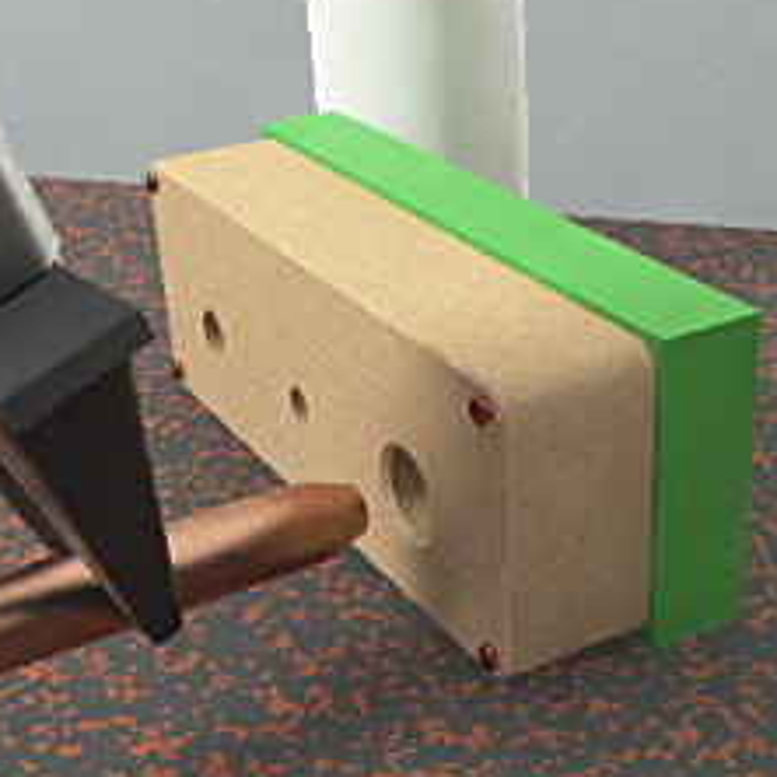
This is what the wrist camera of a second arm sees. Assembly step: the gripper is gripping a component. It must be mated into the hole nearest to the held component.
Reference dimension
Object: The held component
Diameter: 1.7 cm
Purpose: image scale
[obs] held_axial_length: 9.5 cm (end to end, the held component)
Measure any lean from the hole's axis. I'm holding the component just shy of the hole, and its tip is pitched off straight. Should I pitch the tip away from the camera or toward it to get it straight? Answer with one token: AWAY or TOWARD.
TOWARD
